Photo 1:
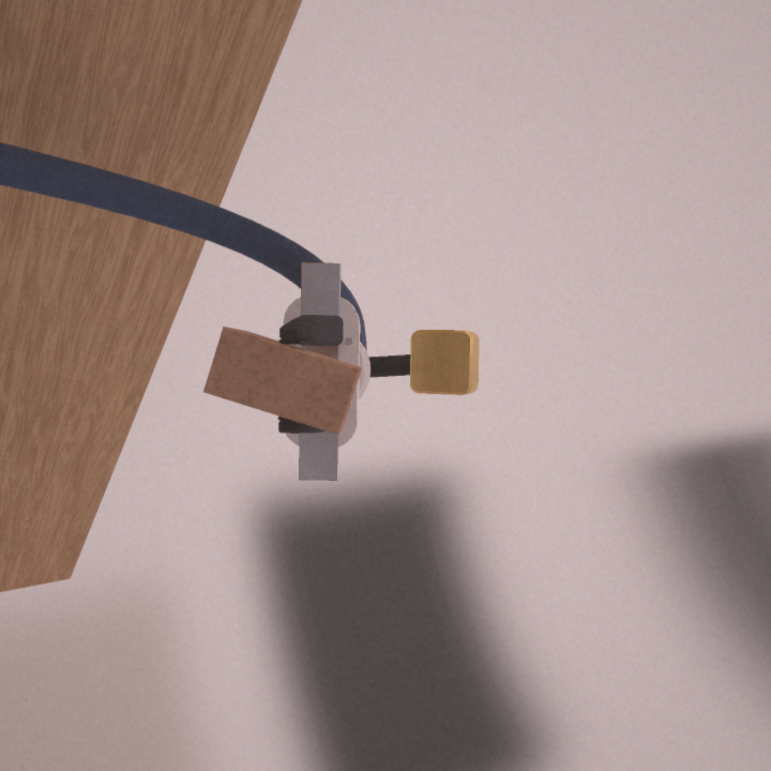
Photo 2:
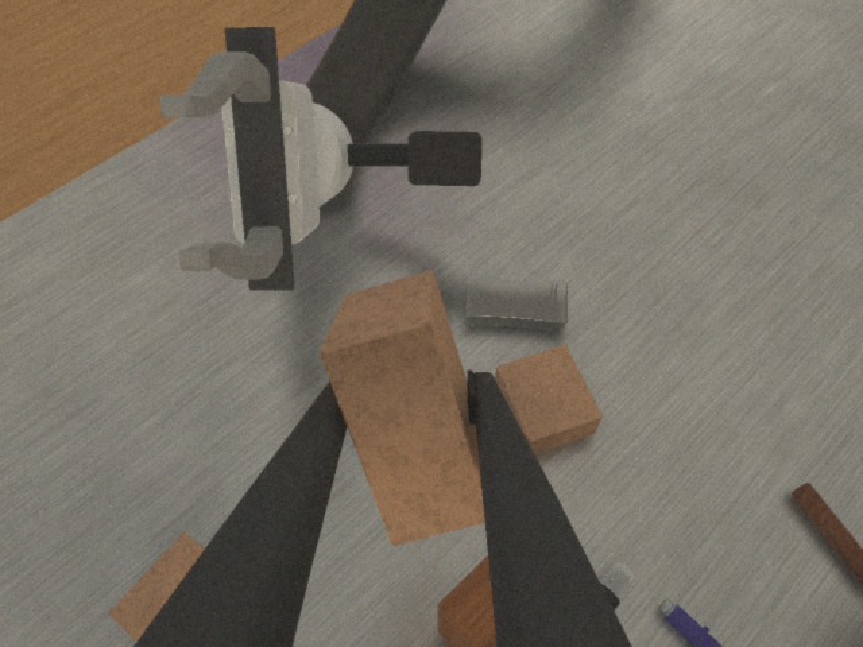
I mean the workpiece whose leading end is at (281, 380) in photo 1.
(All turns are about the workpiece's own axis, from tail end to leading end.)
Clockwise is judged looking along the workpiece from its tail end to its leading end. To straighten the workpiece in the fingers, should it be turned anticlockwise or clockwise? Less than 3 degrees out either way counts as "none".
clockwise
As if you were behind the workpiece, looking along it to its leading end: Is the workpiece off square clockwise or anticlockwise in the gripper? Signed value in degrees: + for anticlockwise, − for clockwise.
17
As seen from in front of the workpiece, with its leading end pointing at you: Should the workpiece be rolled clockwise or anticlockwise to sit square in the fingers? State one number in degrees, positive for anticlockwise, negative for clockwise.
17
